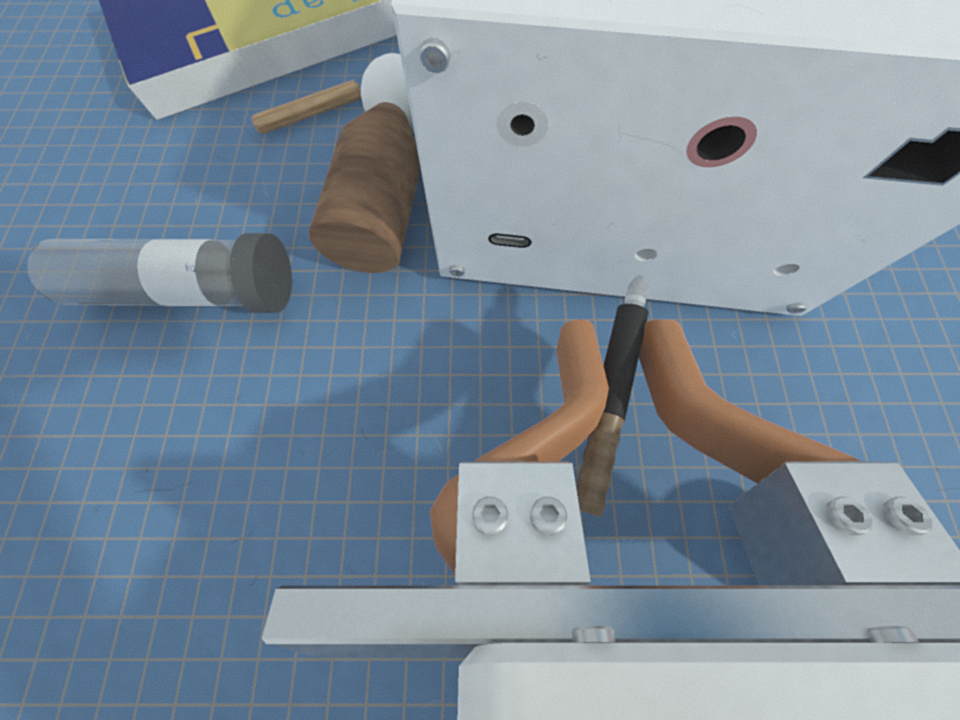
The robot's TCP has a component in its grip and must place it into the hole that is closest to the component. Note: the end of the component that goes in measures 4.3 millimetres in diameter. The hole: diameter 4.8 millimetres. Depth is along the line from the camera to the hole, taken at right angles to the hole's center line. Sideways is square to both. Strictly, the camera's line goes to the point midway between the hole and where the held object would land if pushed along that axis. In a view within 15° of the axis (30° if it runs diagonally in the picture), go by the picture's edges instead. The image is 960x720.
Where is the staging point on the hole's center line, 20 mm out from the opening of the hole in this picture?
(646, 332)
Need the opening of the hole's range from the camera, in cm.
10.8 cm
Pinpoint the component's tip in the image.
(640, 277)
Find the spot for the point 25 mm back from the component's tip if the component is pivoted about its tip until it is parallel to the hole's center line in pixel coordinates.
(640, 381)
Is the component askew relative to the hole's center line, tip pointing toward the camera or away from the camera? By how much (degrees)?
0°
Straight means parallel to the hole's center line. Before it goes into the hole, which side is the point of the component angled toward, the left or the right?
It's angled toward the right.
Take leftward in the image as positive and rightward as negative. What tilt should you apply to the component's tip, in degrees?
11°
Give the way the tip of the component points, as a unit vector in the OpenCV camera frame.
[0.30, -0.92, 0.25]
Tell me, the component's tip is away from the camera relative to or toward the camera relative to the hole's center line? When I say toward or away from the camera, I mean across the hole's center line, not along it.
Toward
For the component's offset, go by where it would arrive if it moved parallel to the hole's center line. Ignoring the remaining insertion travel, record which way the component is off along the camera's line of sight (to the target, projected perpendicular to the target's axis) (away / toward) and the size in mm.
Toward, 1.7 mm
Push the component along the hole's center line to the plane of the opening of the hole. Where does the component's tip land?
(640, 251)
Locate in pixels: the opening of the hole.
(646, 255)
